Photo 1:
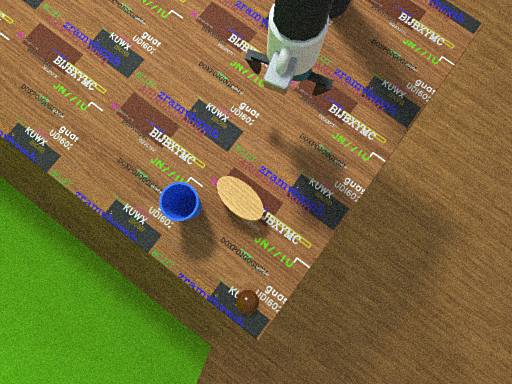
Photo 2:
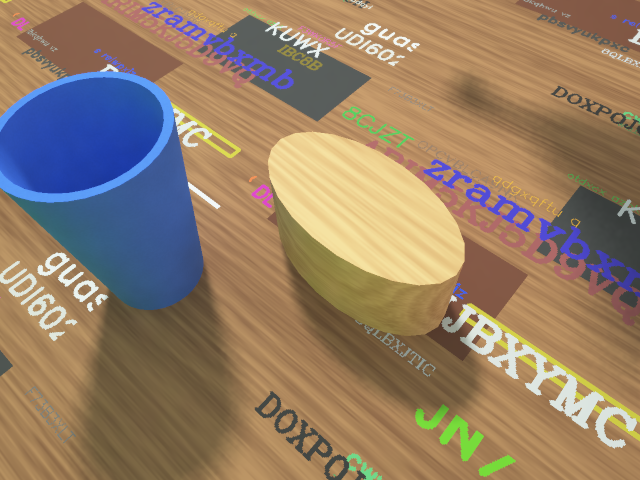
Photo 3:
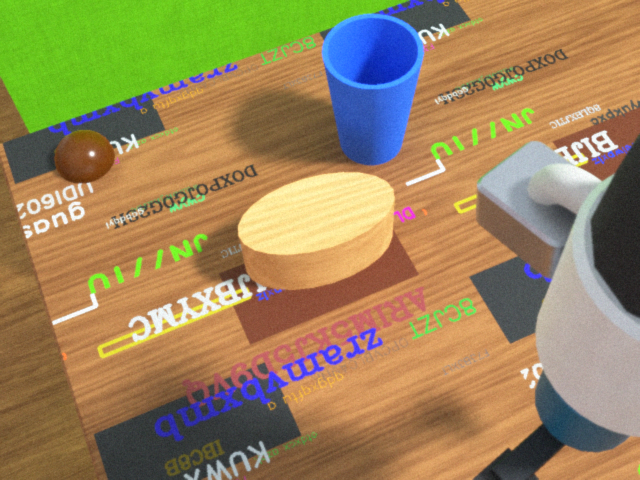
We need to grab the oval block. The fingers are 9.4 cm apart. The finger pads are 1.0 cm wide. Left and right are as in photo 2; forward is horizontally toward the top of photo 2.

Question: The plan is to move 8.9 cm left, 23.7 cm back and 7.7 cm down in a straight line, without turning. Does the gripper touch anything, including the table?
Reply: Yes.
